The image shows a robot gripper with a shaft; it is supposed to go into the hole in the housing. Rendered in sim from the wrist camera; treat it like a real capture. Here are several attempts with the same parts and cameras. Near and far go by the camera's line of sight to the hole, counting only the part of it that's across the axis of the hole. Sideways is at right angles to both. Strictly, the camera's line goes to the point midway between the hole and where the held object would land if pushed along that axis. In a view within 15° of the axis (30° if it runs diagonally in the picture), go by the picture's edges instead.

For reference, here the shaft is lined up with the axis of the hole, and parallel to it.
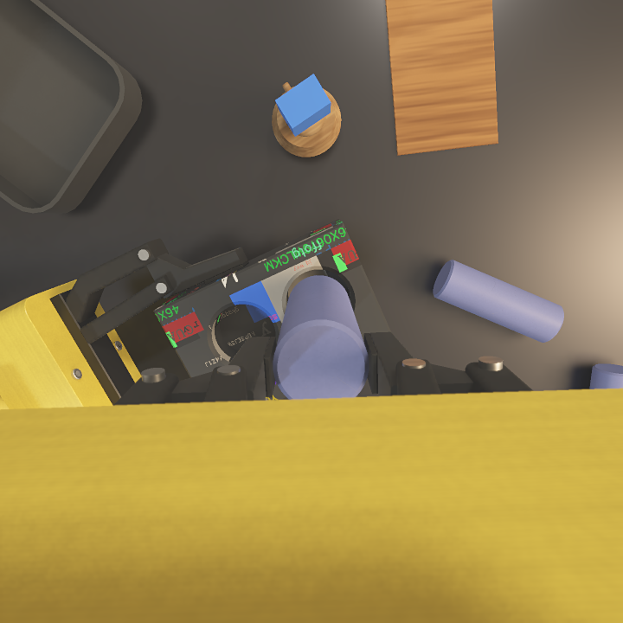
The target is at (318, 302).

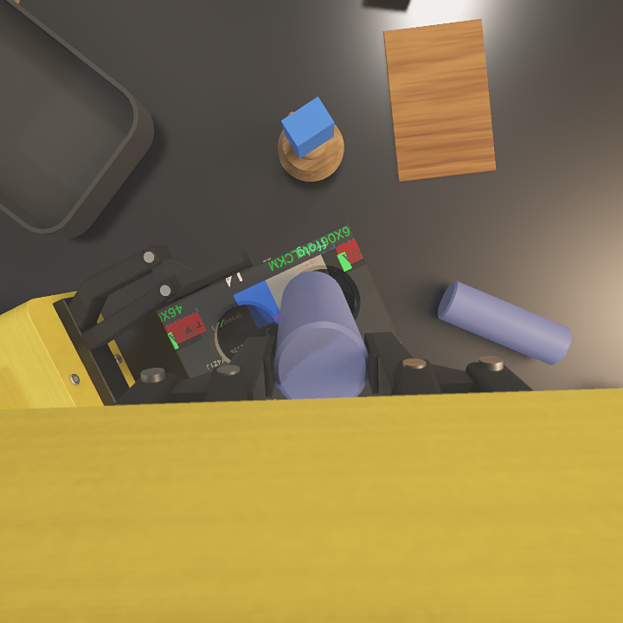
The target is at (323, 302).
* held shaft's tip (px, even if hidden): (312, 300)
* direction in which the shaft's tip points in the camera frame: [-0.03, -0.26, 0.97]

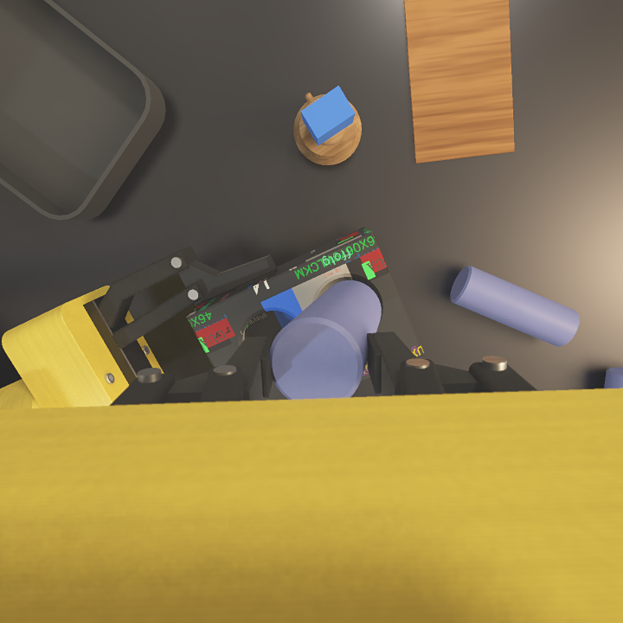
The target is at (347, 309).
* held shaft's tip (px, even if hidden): (350, 310)
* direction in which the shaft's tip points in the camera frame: [0.20, -0.19, 0.96]

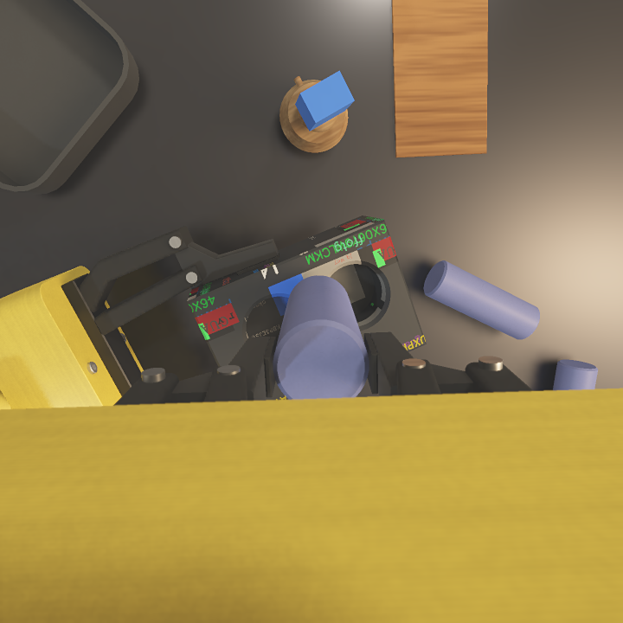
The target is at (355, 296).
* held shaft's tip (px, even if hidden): (318, 305)
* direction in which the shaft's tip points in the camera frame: [0.01, -0.23, 0.97]

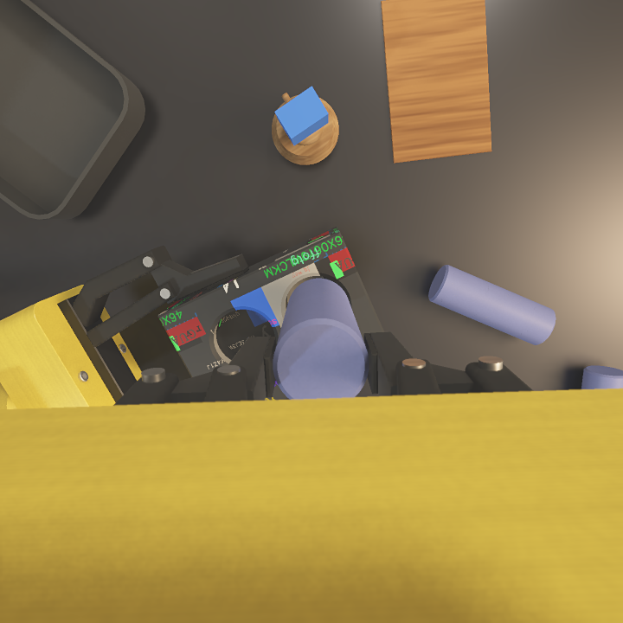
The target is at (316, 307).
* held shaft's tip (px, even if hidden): (318, 308)
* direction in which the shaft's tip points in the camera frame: [0.01, -0.21, 0.98]

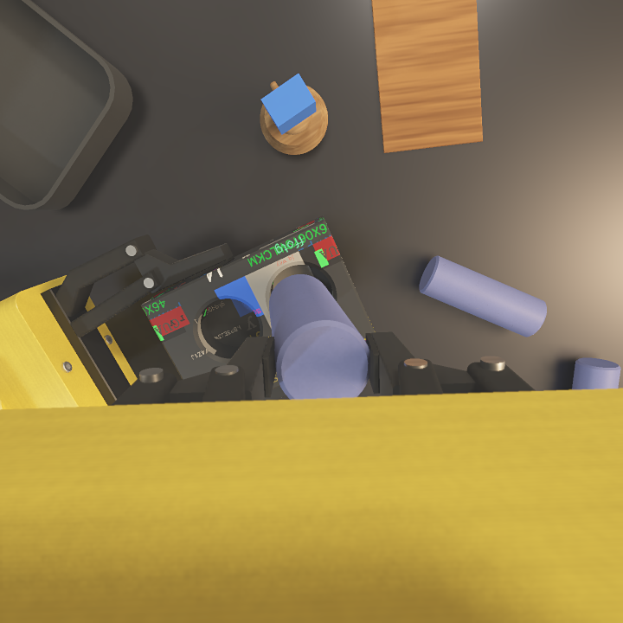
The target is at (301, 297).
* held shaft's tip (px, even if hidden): (299, 304)
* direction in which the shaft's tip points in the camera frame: [-0.11, -0.24, 0.97]

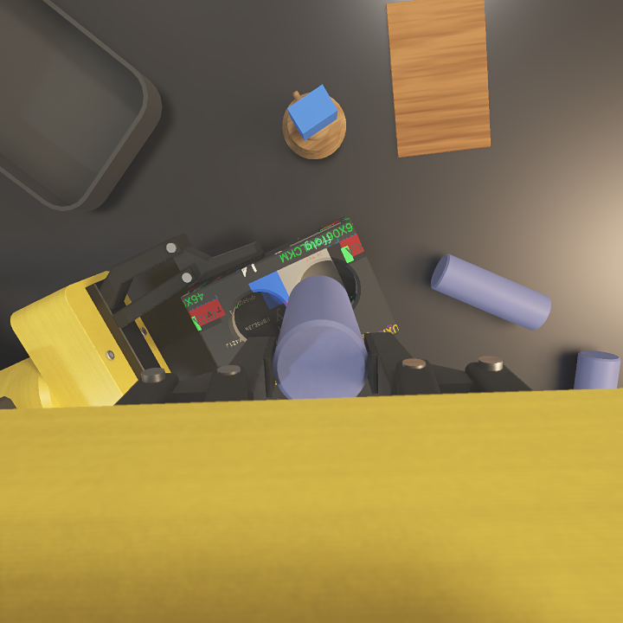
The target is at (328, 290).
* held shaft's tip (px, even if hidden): (318, 305)
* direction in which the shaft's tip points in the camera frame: [0.01, -0.23, 0.97]

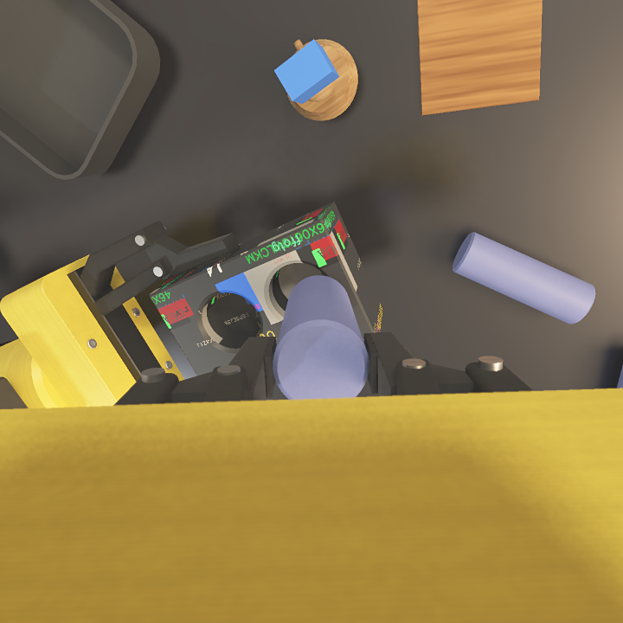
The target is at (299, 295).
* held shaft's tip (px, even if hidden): (318, 305)
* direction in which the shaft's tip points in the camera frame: [0.01, -0.23, 0.97]
